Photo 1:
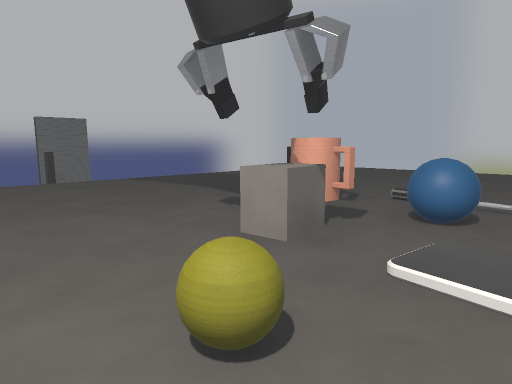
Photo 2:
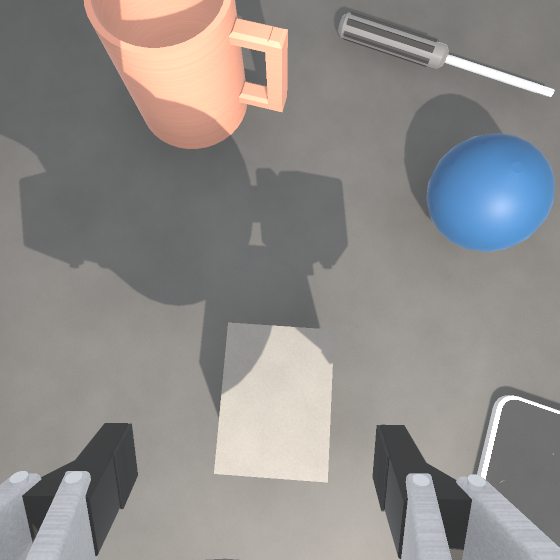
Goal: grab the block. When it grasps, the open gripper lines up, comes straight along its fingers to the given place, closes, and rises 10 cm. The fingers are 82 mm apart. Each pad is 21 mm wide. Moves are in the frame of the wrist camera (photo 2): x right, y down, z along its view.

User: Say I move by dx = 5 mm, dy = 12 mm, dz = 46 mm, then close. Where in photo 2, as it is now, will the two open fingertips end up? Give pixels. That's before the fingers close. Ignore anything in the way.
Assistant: (179, 436) and (362, 437)

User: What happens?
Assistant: It's held firmly, and lifts cleanly.
